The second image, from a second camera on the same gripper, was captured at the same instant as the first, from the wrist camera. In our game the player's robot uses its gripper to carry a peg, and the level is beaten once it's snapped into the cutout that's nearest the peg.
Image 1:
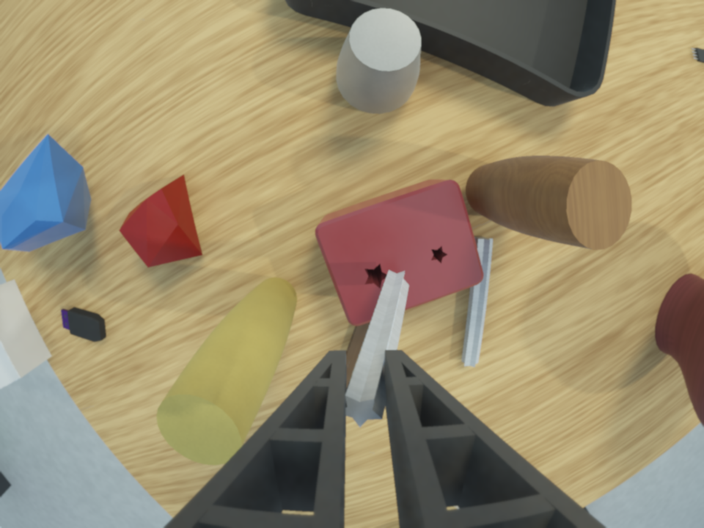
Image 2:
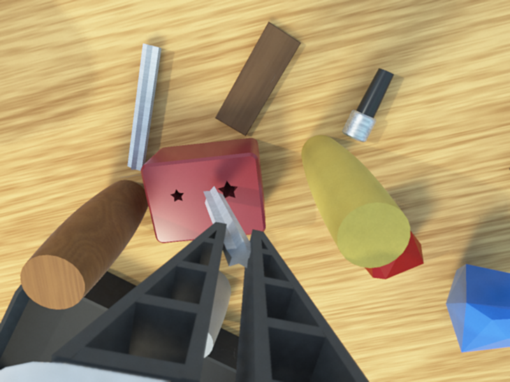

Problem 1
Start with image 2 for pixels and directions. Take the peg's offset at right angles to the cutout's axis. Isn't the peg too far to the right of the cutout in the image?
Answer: No
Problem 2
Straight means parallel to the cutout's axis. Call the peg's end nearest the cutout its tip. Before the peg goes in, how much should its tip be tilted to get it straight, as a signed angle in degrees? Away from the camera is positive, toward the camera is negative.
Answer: -8°
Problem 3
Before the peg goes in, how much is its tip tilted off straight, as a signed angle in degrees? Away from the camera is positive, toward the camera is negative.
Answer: +8°
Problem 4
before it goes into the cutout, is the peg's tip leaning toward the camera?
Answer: no
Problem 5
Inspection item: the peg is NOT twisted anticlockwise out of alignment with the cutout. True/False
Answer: True
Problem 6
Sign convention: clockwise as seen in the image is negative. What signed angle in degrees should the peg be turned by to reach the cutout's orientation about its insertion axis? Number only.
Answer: 19
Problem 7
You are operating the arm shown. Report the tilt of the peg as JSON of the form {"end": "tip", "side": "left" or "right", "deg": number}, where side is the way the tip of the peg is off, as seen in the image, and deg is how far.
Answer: {"end": "tip", "side": "left", "deg": 12}
